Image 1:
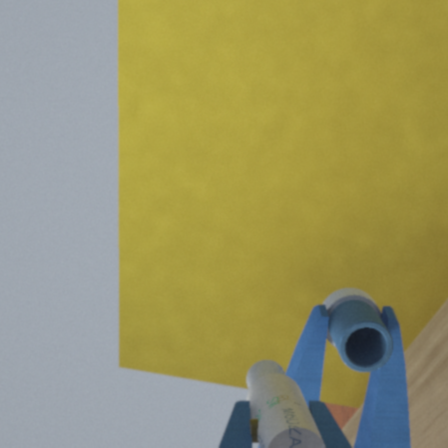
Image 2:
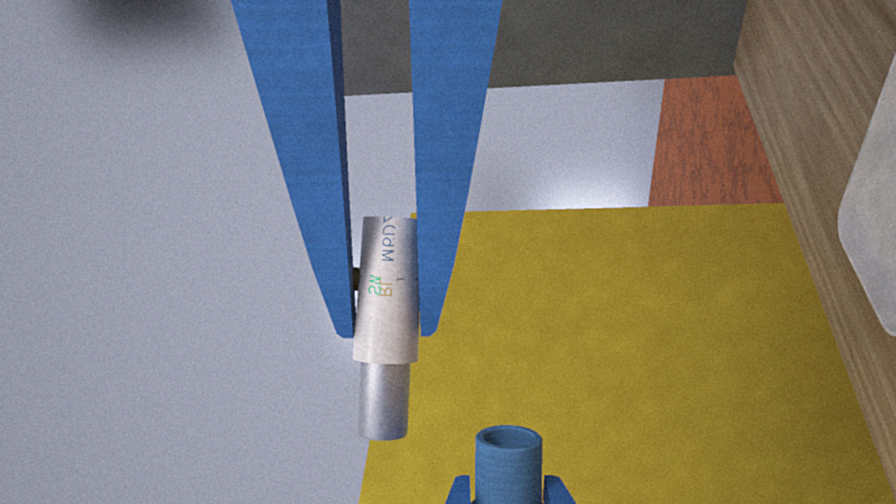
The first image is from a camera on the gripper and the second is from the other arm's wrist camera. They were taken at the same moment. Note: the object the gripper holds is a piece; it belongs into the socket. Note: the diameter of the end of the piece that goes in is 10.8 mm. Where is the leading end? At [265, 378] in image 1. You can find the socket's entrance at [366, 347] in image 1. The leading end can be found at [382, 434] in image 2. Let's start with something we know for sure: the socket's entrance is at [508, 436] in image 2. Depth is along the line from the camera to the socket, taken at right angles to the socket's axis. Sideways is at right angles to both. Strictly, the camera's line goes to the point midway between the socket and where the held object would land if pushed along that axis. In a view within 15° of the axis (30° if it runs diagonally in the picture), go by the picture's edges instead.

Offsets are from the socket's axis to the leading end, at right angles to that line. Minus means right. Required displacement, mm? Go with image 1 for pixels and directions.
-29.0 mm
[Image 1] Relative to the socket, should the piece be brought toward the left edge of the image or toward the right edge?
It should be brought toward the right edge.
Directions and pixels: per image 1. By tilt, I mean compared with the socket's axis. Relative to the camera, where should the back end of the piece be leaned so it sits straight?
Away from the camera
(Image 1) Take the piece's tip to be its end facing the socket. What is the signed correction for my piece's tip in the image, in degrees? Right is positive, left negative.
4.9°
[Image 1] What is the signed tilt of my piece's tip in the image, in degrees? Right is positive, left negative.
-4.9°
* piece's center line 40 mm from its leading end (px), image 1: [290, 443]
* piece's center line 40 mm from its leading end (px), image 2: [390, 248]
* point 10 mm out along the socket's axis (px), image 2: [509, 393]
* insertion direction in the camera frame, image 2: [0.00, 1.00, 0.09]
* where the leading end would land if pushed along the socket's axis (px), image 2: [382, 450]
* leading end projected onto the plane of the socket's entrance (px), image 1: [264, 372]
